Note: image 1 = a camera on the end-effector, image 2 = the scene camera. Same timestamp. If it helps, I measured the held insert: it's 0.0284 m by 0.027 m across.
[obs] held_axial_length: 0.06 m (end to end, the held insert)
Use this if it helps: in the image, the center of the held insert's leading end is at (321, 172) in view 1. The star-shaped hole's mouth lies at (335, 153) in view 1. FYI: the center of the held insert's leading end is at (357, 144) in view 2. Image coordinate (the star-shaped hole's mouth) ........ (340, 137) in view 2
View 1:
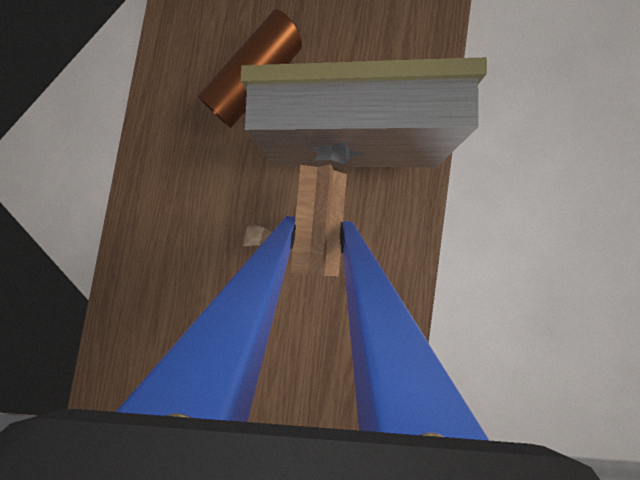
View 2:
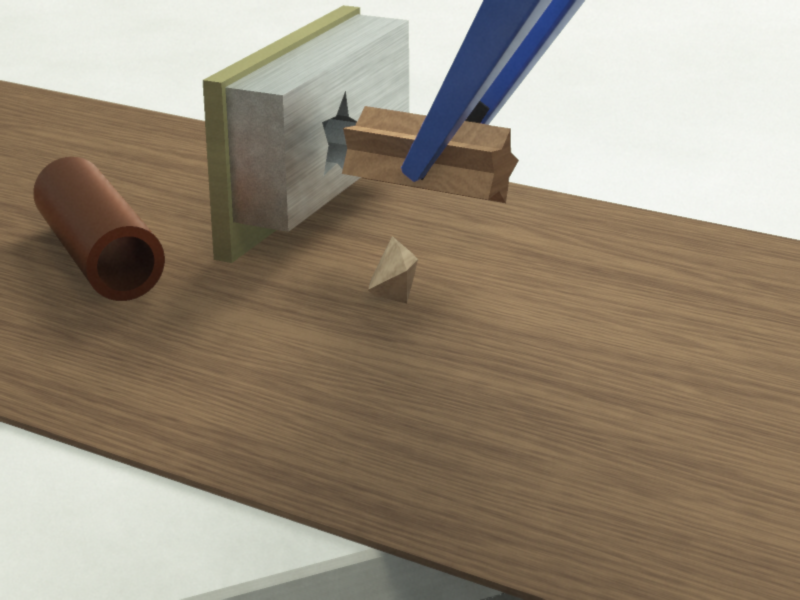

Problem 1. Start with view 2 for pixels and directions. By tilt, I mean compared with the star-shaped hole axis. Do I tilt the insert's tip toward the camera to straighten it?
Yes.
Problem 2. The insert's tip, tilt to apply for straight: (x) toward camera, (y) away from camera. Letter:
x
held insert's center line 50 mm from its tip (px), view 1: (314, 256)
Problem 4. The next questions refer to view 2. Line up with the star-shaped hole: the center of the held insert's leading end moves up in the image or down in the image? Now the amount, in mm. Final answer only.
up, 2 mm
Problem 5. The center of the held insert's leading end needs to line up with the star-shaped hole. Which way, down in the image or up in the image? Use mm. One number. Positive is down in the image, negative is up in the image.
-2
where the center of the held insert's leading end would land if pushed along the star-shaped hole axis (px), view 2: (330, 140)
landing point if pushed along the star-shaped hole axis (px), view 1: (322, 153)
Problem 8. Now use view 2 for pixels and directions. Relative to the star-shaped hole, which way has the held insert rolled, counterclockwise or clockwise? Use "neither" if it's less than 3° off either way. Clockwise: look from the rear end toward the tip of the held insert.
clockwise
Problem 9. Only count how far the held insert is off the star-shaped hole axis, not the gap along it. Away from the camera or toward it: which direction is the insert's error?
Toward the camera.
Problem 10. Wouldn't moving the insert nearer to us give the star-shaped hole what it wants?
No
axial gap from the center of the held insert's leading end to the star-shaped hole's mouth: 12 mm
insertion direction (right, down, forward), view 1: [0.03, -1.00, 0.06]
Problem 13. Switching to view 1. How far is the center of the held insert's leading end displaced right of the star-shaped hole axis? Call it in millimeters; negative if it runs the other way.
-8
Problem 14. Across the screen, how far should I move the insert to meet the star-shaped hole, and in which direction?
8 mm to the right
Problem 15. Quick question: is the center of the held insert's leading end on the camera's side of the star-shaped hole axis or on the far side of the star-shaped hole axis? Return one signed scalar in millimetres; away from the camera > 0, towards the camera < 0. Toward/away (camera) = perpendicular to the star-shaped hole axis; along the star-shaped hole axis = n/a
-1
